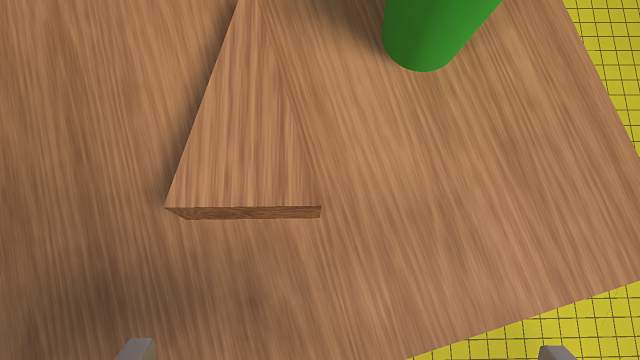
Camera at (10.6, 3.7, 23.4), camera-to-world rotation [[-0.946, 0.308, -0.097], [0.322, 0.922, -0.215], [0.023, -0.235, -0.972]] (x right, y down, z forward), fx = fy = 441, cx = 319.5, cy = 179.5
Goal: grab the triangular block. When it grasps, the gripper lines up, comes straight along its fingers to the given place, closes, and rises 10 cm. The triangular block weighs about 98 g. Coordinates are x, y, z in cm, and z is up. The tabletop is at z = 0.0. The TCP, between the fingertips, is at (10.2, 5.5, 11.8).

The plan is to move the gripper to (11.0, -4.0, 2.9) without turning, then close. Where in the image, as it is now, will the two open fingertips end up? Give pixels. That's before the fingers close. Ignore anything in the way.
(155, 133) and (350, 138)

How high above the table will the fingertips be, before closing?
2.9 cm

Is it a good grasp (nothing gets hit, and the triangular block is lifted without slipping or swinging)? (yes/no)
yes

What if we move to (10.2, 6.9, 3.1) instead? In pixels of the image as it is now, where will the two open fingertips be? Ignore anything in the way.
(232, 354) and (452, 357)

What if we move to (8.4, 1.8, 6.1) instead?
(227, 220) and (467, 225)
